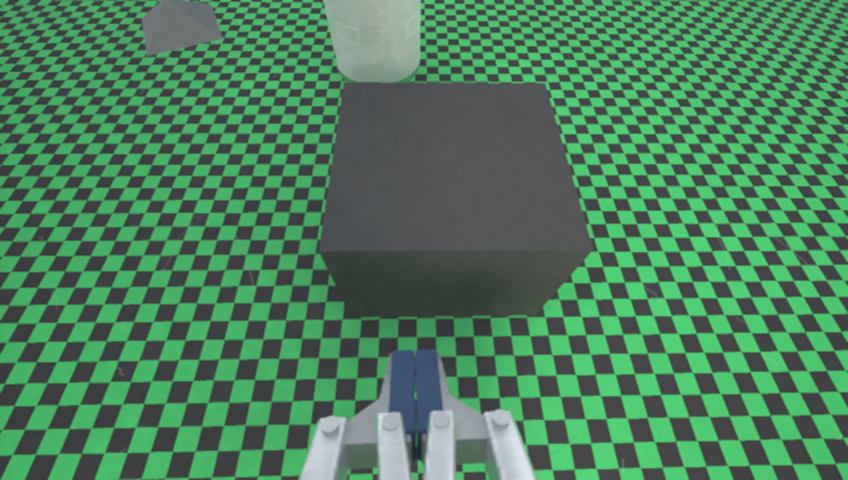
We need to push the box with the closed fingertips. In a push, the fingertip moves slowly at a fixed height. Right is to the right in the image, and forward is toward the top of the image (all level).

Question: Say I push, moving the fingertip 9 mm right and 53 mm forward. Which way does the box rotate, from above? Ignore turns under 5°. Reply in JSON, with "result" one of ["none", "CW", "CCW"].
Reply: {"result": "none"}

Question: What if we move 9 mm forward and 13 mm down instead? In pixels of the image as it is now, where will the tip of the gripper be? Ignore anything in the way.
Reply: (415, 346)

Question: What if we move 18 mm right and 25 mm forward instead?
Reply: (464, 293)

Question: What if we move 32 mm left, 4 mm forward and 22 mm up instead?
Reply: (301, 333)

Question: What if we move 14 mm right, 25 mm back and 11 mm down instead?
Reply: (455, 450)
